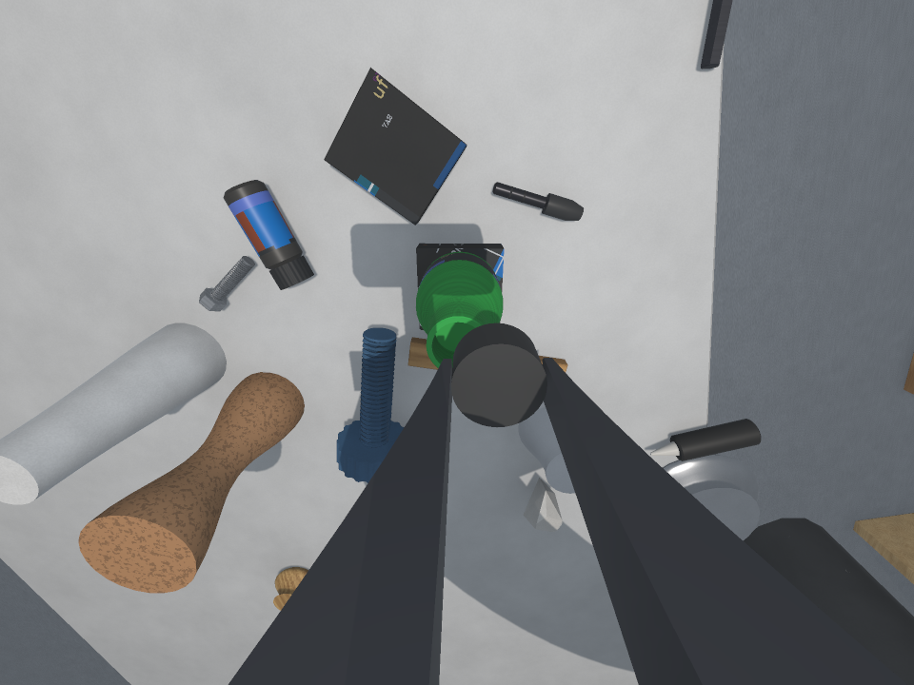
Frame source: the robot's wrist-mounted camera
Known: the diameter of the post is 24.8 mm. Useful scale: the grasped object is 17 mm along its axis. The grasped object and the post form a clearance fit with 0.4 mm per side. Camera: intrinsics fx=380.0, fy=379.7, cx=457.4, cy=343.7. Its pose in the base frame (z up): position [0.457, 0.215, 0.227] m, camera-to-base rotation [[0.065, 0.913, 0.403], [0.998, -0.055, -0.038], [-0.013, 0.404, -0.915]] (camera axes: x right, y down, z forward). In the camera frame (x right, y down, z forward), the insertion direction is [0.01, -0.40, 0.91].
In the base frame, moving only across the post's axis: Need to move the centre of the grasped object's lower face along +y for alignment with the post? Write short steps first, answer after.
Move right ≈ -12.8 mm, along [-0.02, 1.00, 0.00]
Move to the far side ≈ 1.0 mm, along [1.00, 0.02, 0.00]
y: -12.8 × 1.0 + 1.0 × 0.02 = -12.8 mm
Answer: no
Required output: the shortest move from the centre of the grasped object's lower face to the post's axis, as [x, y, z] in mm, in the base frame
[1.2, -12.8, 0.0]
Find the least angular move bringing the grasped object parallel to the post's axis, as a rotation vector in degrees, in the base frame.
[0, 0, 0]
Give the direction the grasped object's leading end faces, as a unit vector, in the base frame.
[0.00, 0.01, -1.00]
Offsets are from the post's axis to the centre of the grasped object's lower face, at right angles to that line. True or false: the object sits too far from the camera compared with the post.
False
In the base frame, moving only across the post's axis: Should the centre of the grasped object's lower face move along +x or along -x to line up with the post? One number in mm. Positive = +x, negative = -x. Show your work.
Move right ≈ -12.8 mm, along [-0.02, 1.00, 0.00]
Move to the far side ≈ 1.0 mm, along [1.00, 0.02, 0.00]
x: -12.8 × -0.02 + 1.0 × 1.0 = 1.3 mm
Answer: 1.3
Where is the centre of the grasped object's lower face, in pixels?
[495, 362]
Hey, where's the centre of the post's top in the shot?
[458, 347]
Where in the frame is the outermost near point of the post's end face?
[455, 317]
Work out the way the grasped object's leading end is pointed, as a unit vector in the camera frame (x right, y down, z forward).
[0.02, -0.40, 0.91]
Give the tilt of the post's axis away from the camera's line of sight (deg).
24
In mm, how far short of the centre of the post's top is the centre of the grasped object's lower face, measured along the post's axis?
16.8 mm
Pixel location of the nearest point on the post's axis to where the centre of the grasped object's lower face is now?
[457, 367]
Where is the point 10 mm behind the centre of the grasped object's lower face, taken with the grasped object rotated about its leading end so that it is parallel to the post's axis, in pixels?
[497, 376]
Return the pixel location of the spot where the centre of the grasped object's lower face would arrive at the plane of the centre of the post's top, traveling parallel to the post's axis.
[491, 342]
